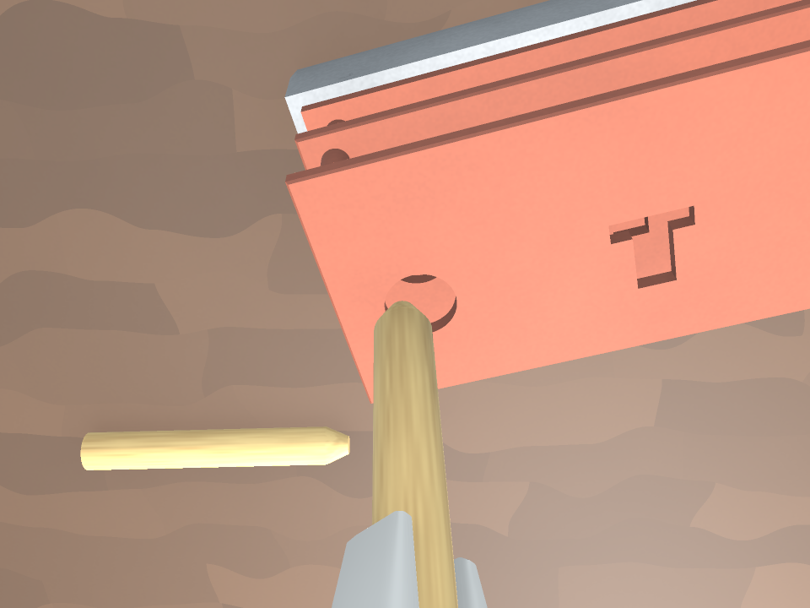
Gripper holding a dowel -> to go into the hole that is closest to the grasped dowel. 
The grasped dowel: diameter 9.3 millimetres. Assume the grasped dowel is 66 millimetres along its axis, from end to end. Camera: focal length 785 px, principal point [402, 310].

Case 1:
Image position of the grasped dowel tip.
[402, 311]
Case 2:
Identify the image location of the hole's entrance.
[420, 305]
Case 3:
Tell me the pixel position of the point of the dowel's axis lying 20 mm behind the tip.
[405, 391]
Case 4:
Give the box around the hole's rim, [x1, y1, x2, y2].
[384, 274, 456, 334]
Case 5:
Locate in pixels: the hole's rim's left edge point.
[384, 307]
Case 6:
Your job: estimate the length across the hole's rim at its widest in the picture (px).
73
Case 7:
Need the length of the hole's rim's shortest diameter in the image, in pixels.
59
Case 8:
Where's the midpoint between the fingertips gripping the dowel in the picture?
[412, 550]
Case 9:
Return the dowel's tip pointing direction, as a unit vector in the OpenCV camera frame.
[-0.02, -0.57, 0.82]
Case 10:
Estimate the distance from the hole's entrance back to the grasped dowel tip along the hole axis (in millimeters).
1.7
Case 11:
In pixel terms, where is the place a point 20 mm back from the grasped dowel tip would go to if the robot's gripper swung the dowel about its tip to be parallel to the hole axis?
[405, 391]
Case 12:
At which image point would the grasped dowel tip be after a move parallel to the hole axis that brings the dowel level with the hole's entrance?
[402, 305]
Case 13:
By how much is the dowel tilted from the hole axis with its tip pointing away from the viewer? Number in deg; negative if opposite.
0
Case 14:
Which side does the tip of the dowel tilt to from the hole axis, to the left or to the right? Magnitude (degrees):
0 deg
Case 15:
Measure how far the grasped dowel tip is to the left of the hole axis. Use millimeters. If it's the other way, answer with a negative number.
3.1
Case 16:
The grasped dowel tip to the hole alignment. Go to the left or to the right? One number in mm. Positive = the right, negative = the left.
3.1
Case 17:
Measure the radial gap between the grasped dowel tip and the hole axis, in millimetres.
3.1
